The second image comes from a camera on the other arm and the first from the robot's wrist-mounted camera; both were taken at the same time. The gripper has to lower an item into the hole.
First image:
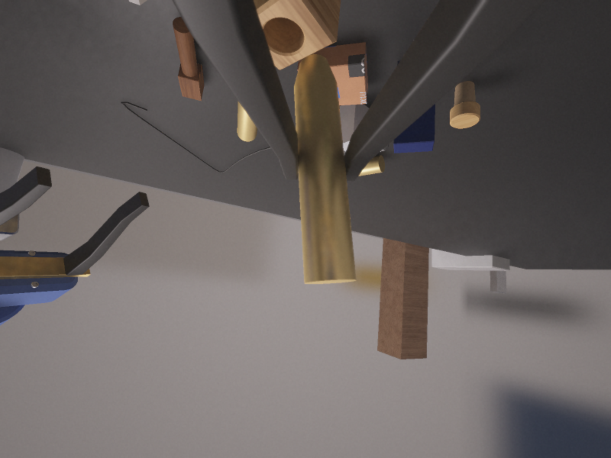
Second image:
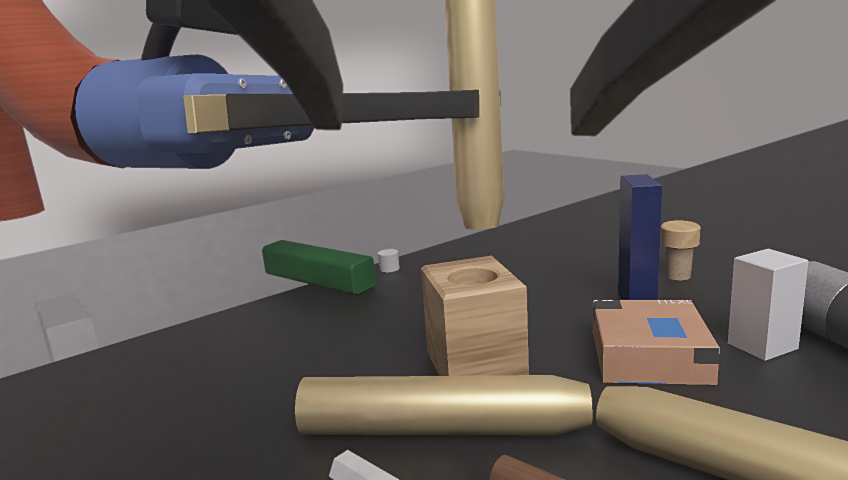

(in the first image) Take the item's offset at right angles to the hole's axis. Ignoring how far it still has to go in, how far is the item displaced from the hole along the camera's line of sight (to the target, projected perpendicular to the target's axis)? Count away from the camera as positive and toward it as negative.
-3 mm
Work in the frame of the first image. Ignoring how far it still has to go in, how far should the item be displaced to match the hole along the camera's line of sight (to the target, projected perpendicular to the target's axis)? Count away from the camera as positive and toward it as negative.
+3 mm
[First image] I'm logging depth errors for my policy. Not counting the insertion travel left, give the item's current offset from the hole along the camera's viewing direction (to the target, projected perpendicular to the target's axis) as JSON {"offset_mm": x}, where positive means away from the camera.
{"offset_mm": -3}
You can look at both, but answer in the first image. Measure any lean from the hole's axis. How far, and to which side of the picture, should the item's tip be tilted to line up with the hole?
9° to the right
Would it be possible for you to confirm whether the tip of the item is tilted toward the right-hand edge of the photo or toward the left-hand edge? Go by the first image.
It is tilted toward the left-hand edge.
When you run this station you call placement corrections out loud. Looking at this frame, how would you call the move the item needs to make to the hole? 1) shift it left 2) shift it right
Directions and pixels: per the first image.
1
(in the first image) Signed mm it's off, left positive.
-19 mm
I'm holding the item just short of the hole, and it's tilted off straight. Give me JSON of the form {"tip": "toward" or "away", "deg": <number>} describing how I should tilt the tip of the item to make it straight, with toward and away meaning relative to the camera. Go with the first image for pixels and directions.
{"tip": "toward", "deg": 5}
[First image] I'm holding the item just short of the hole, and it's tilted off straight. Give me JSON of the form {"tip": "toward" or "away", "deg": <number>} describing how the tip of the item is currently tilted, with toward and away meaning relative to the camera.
{"tip": "away", "deg": 5}
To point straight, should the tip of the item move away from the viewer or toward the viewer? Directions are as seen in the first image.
toward
